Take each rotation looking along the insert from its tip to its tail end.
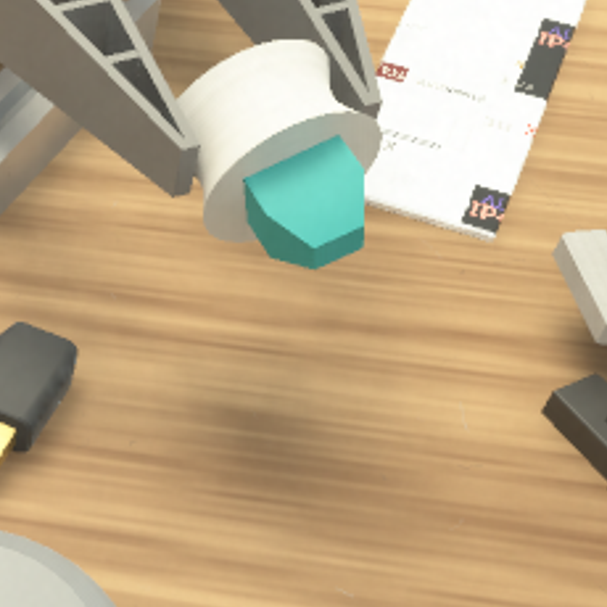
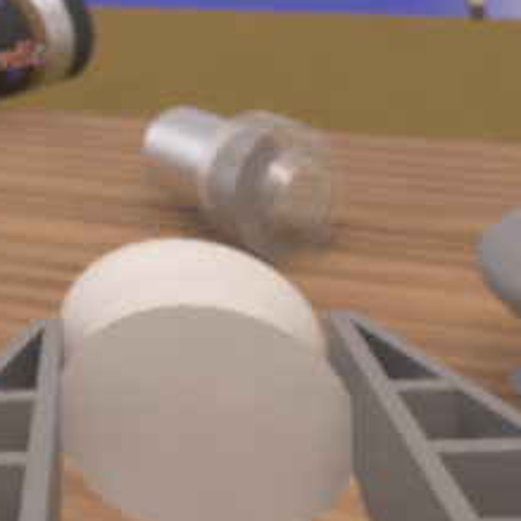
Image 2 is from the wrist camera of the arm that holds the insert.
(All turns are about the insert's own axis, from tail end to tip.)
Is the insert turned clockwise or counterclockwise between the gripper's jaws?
Counterclockwise
